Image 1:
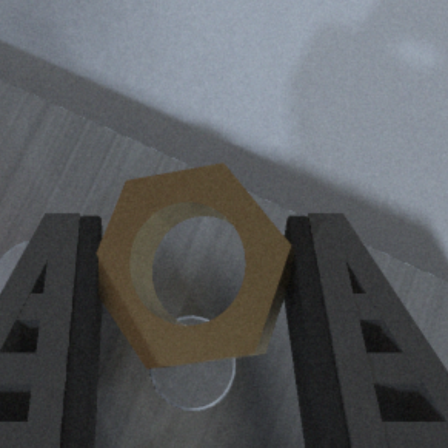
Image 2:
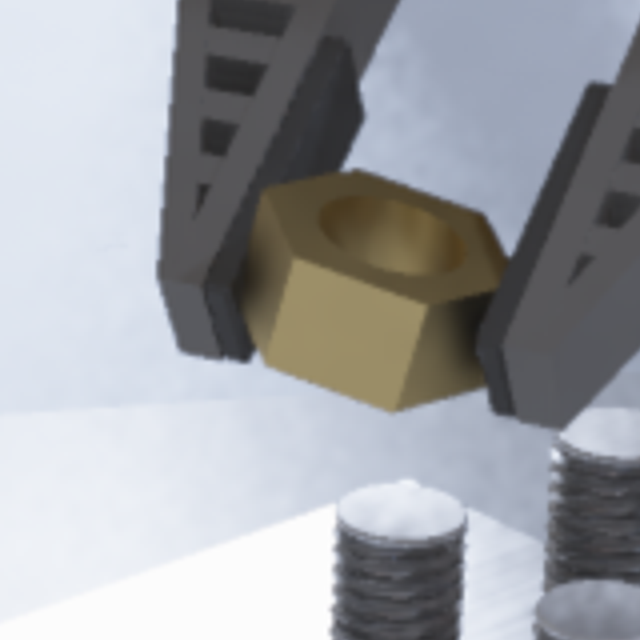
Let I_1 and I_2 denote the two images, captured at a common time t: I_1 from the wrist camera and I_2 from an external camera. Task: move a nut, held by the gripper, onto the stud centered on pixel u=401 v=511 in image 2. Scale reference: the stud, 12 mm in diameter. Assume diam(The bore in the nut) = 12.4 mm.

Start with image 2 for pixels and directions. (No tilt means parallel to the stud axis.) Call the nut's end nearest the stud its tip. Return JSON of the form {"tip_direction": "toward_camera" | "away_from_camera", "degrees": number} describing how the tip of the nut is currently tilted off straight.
{"tip_direction": "away_from_camera", "degrees": 6}

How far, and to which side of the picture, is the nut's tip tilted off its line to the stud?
12° to the left

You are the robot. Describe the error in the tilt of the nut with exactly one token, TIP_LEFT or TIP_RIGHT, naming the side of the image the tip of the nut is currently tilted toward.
TIP_LEFT

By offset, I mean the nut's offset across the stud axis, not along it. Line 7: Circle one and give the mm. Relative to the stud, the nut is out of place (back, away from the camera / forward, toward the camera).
Forward, toward the camera, 9 mm

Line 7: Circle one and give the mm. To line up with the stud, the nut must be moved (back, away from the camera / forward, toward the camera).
Back, away from the camera, 9 mm

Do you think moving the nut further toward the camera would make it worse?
Yes

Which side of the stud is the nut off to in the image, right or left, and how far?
Left, 4 mm

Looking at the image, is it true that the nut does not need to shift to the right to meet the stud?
No
